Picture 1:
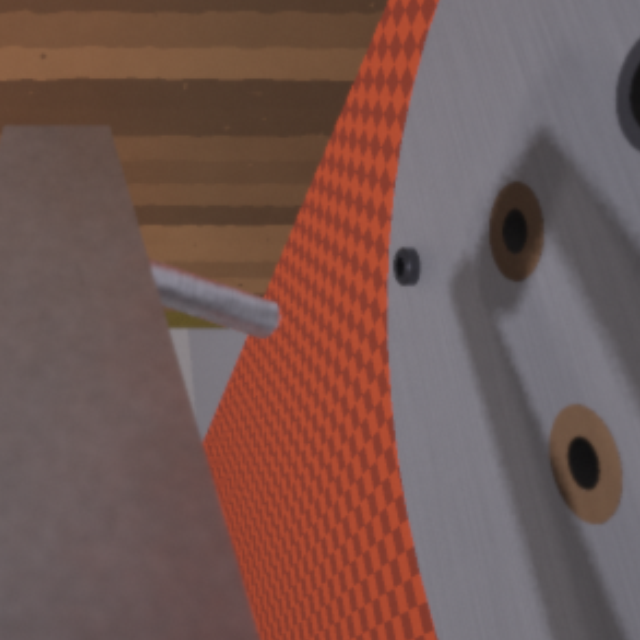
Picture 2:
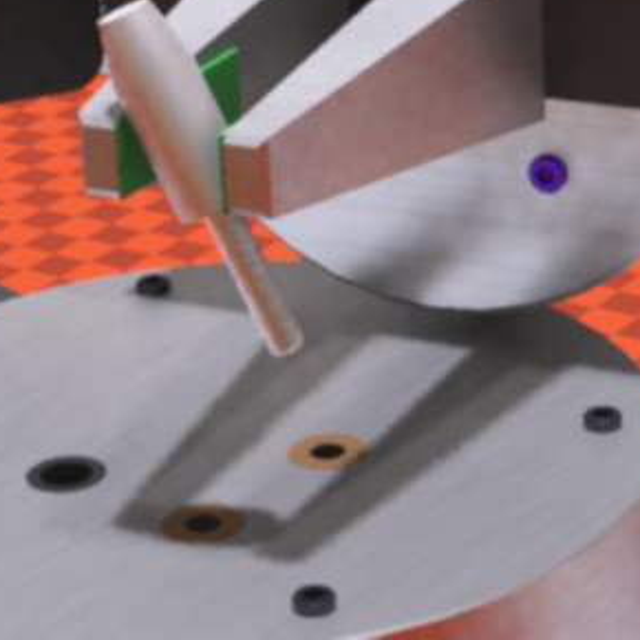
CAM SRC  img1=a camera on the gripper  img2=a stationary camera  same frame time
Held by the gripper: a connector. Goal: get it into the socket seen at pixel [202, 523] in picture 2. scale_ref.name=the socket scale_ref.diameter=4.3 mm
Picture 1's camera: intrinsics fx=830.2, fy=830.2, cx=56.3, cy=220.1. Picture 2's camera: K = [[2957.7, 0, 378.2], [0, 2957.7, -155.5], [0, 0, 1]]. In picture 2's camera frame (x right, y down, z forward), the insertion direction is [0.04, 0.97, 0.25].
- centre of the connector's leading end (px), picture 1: [272, 321]
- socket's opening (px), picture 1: [515, 231]
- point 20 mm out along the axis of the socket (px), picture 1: [303, 230]
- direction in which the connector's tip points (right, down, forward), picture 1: [0.91, 0.32, 0.25]
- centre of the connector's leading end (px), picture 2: [290, 349]
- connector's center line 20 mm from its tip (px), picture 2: [209, 186]
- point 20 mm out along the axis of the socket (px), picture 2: [192, 357]
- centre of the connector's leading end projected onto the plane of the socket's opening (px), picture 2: [300, 528]
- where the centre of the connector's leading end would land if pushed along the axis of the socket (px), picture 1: [482, 322]
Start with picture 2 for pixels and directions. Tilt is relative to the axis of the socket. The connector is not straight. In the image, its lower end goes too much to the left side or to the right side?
right
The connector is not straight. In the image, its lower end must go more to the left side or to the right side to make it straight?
left
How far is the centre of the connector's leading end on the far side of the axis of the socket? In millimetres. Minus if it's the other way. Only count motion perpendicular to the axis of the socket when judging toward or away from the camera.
-2.8
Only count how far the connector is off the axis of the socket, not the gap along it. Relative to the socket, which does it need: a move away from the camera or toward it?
away
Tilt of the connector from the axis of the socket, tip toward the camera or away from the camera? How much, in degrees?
toward, 9 degrees
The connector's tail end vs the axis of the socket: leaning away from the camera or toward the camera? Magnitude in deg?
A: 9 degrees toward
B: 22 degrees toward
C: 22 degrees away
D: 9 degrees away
D
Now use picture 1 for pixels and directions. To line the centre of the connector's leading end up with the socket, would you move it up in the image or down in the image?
up
